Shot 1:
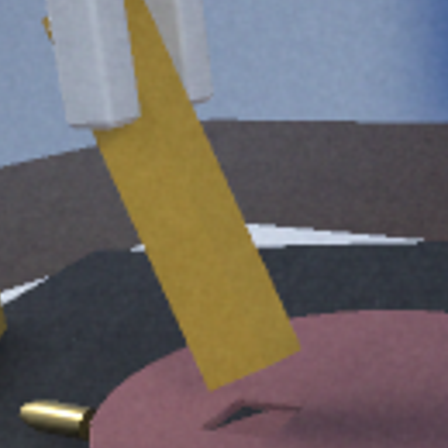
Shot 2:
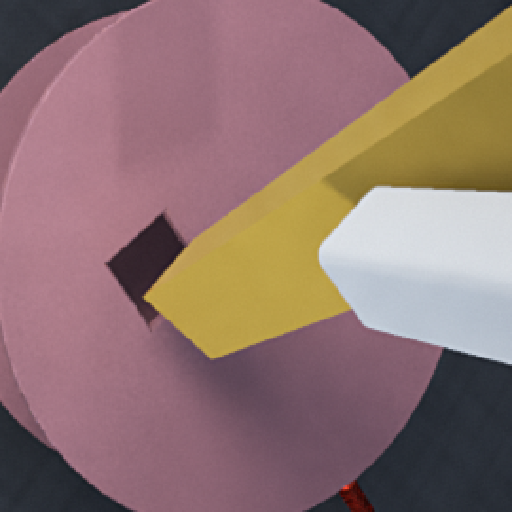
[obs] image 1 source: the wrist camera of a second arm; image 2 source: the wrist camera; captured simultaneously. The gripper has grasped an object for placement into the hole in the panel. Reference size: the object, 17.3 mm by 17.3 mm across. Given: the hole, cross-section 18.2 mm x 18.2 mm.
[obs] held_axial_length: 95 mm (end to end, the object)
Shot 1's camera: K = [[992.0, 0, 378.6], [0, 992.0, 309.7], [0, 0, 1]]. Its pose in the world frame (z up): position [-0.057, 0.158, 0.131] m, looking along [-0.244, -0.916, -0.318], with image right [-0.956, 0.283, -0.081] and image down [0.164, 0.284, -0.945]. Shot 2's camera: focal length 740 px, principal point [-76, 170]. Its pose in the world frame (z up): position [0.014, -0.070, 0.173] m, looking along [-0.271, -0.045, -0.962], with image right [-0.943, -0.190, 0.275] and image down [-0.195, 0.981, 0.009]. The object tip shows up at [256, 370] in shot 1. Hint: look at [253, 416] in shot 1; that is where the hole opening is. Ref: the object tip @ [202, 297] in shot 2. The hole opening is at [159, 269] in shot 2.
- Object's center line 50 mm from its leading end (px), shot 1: [169, 177]
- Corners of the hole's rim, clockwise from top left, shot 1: [201, 428], [241, 398], [303, 405], [266, 436]
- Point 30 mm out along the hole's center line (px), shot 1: [237, 300]
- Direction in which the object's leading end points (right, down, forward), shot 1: [0.41, 0.91, 0.02]
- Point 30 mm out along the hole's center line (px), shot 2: [256, 292]
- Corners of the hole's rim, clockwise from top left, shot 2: [107, 263], [166, 211], [209, 275], [152, 328]
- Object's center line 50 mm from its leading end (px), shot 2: [354, 214]
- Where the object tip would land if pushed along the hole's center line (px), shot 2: [163, 287]
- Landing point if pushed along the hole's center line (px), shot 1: [263, 420]
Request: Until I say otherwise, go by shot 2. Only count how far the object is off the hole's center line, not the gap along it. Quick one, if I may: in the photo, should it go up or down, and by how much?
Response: Up, 3.5 mm
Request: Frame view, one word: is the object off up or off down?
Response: down
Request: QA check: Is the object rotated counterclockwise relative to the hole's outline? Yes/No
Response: Yes
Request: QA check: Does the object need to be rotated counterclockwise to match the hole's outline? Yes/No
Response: No
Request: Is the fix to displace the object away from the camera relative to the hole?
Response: No
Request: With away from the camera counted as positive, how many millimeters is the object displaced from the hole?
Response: 2.0 mm
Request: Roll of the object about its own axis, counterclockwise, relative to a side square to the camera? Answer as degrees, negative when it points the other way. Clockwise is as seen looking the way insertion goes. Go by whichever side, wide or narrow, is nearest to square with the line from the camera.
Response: 18
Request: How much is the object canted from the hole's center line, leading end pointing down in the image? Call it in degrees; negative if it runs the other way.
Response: 20
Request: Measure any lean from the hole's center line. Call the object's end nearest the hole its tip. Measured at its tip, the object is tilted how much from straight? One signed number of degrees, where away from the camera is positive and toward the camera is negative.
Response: +16°
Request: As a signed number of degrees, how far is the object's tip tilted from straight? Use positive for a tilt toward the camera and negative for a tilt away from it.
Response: -16°
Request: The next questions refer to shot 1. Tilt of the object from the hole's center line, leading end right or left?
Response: Right
